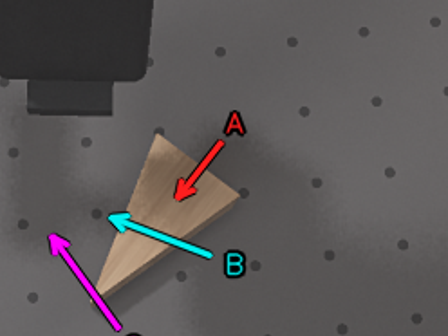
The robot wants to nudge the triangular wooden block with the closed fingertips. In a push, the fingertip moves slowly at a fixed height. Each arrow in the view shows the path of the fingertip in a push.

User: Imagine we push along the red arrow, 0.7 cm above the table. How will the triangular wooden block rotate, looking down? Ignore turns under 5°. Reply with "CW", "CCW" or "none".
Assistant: none
